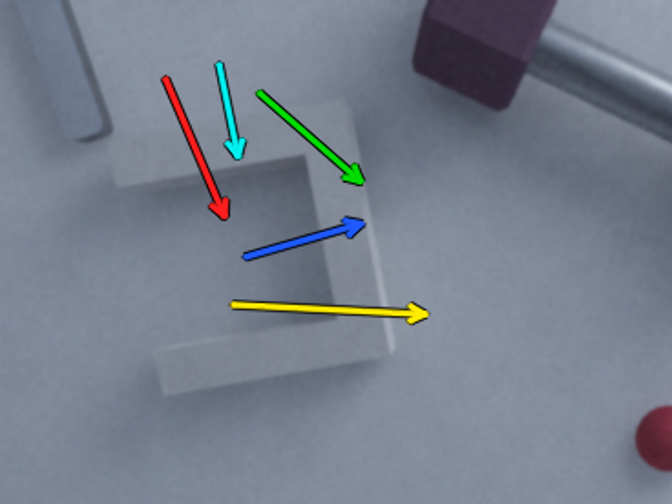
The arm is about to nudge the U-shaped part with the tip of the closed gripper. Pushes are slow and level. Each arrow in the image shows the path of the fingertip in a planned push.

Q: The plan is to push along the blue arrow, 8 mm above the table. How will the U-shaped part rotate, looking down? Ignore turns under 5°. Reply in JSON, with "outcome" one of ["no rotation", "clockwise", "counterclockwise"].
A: {"outcome": "no rotation"}
